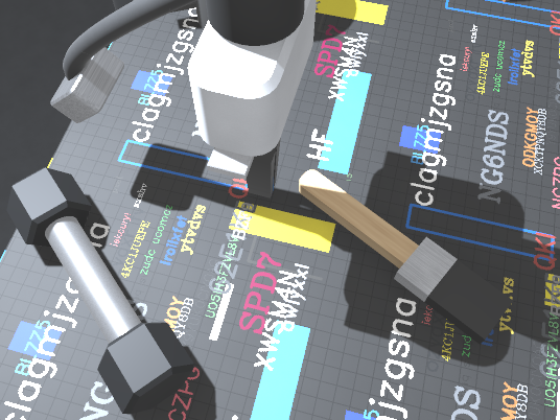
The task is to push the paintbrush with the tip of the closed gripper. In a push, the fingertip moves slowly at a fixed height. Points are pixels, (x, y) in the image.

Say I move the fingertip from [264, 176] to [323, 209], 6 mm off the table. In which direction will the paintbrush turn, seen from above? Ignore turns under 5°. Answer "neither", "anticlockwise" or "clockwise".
neither
